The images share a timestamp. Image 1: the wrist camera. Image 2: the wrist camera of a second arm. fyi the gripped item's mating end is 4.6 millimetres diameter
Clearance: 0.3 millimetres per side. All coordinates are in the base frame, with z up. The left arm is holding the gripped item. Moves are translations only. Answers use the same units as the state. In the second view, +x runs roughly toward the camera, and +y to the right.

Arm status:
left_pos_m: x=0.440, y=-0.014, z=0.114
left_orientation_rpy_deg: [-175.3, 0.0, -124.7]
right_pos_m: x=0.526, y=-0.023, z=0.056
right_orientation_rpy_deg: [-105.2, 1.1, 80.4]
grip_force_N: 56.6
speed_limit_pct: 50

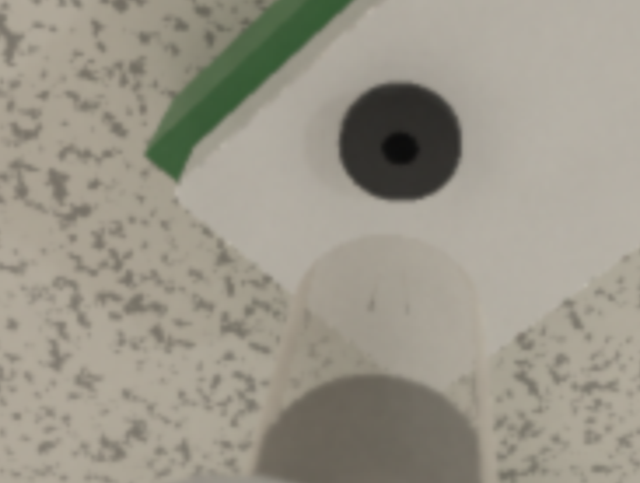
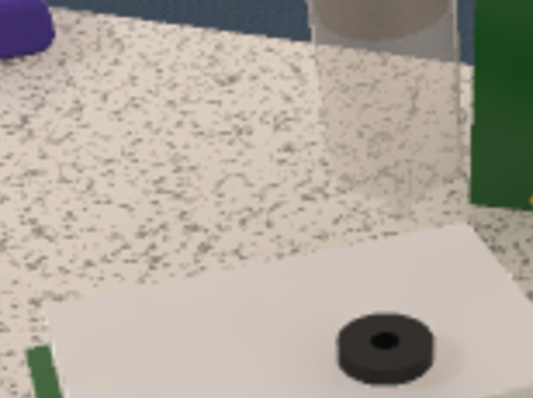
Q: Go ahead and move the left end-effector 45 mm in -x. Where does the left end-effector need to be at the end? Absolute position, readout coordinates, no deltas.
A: x=0.395, y=-0.014, z=0.114
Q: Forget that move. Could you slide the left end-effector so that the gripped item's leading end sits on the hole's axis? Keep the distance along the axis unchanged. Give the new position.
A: x=0.445, y=-0.018, z=0.114
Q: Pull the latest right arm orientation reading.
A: [-105.2, 1.1, 80.4]
